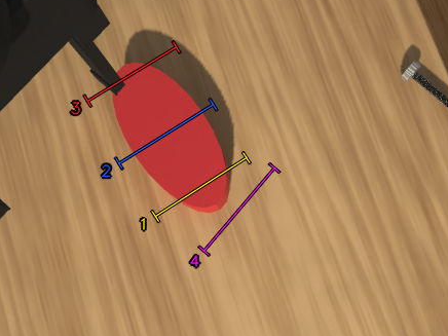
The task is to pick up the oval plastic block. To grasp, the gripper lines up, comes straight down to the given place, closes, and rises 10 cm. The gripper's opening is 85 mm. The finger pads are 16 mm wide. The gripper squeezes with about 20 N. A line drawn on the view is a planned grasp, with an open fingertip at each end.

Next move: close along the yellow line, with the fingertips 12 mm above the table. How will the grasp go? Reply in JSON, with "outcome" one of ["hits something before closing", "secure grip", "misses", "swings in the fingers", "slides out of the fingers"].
{"outcome": "secure grip"}
